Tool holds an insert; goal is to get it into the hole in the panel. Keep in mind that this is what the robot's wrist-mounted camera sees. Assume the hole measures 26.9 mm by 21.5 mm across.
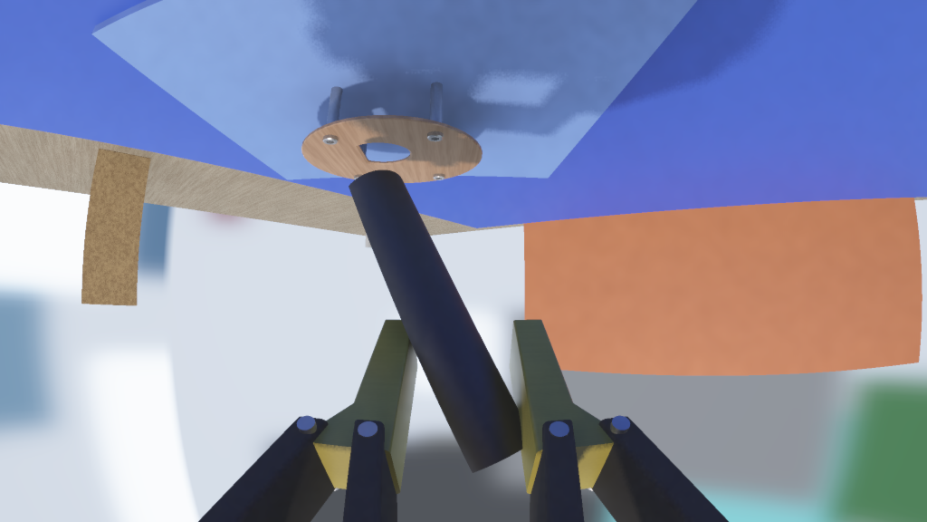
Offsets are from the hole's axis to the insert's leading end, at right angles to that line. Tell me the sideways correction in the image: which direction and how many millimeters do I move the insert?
Right, 2.2 mm
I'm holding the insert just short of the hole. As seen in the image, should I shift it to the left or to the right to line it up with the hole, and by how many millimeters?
To the right, 2.2 mm
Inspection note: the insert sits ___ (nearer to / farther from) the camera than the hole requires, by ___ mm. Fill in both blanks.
Nearer to, 17.0 mm
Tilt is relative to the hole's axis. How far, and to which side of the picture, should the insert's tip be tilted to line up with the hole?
20° to the right
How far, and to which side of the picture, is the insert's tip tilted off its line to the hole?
20° to the left
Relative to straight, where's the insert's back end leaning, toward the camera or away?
It's leaning toward the camera.
